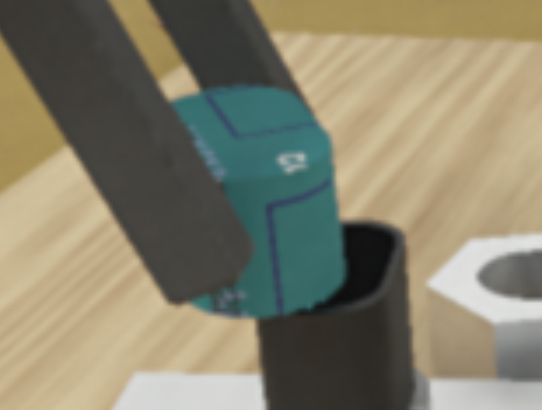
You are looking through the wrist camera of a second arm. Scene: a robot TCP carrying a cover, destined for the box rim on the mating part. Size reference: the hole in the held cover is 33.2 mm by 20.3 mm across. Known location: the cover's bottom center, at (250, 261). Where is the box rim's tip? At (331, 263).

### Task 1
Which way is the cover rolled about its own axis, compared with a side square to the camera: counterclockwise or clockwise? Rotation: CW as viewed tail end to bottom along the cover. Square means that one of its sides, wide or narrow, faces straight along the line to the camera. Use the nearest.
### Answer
counterclockwise
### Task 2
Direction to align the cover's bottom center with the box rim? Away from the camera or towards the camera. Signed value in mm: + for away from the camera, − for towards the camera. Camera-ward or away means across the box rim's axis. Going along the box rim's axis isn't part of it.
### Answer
-2.2
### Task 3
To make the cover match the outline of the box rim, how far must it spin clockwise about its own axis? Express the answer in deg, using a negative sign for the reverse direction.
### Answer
28
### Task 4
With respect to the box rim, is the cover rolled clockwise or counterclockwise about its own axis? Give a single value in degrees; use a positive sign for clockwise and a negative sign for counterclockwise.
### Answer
-28
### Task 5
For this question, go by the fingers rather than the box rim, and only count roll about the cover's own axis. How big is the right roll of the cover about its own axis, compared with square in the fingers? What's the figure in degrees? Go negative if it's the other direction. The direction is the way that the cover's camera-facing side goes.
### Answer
28
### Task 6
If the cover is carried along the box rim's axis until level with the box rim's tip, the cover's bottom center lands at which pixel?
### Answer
(251, 265)
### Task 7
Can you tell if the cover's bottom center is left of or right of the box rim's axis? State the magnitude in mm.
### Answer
left, 11.2 mm
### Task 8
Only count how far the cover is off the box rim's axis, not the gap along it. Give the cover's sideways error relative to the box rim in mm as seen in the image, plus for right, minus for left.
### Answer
-11.2 mm
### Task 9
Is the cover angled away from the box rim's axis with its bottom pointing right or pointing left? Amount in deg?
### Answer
0°
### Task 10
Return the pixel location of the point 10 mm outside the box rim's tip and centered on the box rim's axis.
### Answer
(325, 198)
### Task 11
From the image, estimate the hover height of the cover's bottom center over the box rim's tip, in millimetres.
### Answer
0.6 mm
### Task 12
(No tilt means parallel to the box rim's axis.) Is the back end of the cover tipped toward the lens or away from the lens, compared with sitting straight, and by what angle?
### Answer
Toward the lens, 2°
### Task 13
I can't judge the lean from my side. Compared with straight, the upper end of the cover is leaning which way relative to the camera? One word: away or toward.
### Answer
toward
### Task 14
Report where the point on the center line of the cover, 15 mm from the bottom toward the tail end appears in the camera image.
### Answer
(238, 163)
